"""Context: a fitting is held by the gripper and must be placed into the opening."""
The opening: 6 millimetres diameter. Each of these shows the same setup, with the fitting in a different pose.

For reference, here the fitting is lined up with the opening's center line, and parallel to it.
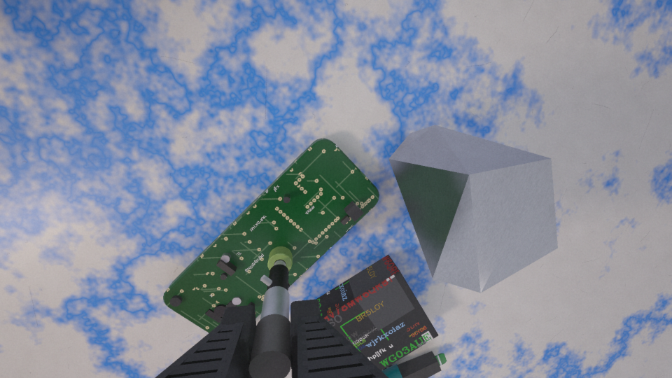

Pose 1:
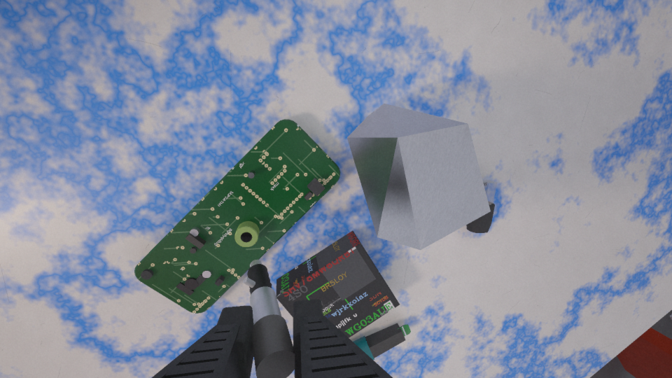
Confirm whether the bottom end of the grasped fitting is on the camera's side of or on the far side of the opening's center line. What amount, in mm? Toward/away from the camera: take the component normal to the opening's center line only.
6 mm to the far side
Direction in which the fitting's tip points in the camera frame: [-0.37, -0.29, 0.88]

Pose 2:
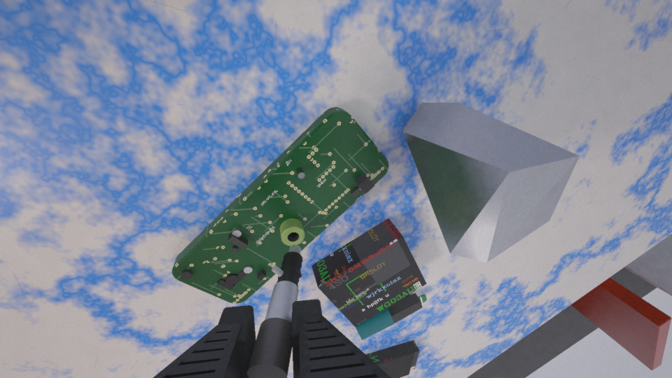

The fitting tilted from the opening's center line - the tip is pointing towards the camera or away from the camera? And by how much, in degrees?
3° away

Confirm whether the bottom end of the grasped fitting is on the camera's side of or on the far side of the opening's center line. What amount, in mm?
2 mm to the far side
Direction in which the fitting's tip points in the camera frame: [0.01, -0.47, 0.88]

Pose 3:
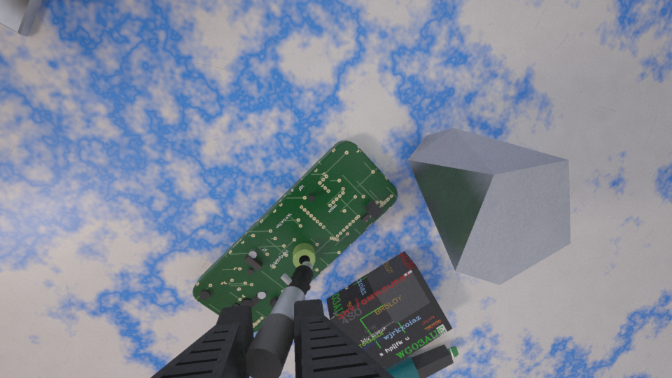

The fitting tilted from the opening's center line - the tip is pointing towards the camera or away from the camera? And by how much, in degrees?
2° away

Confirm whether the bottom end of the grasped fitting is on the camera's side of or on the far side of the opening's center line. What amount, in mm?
1 mm to the camera's side
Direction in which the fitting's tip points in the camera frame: [0.13, -0.24, 0.96]

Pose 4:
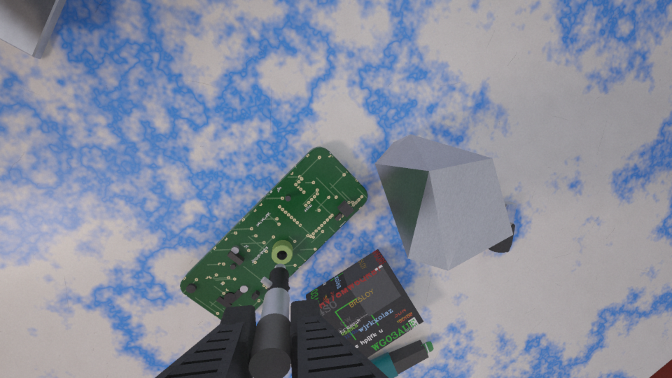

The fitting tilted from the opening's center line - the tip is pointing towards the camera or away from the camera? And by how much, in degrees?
0°

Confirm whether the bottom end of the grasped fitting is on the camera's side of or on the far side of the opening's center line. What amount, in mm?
3 mm to the camera's side
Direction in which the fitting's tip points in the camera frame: [-0.15, -0.21, 0.97]

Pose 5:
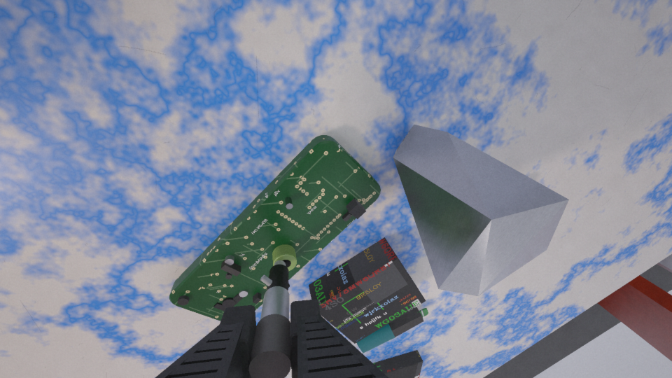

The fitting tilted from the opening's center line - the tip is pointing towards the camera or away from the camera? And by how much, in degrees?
14° away

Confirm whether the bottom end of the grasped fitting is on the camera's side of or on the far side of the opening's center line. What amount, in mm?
2 mm to the camera's side
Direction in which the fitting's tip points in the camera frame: [-0.15, -0.26, 0.95]

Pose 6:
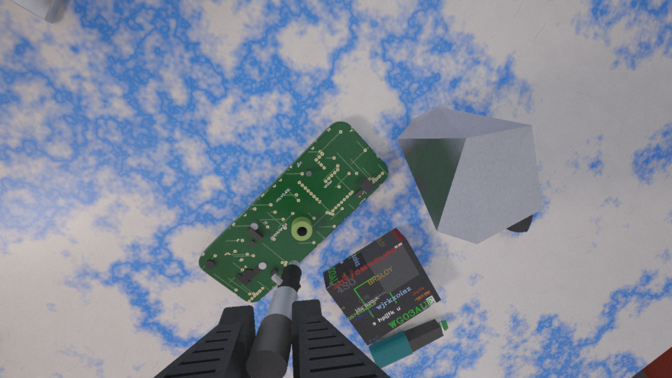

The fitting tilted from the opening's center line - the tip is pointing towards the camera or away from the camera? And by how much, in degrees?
0°

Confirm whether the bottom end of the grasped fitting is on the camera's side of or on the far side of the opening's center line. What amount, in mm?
9 mm to the far side
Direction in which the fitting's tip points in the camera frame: [-0.01, -0.25, 0.97]

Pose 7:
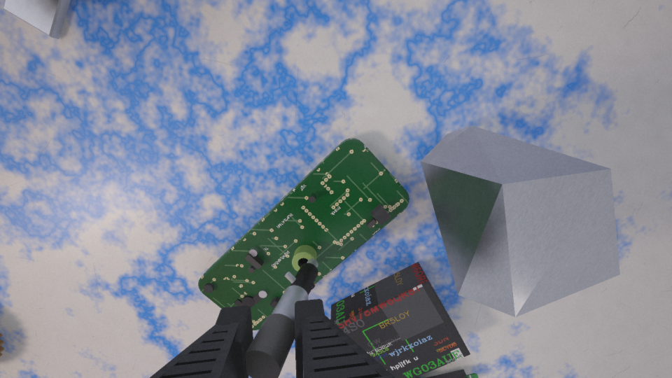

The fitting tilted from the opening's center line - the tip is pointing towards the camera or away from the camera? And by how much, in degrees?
3° towards

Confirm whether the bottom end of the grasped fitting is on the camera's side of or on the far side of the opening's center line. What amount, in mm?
2 mm to the camera's side
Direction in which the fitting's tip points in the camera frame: [0.19, -0.28, 0.94]
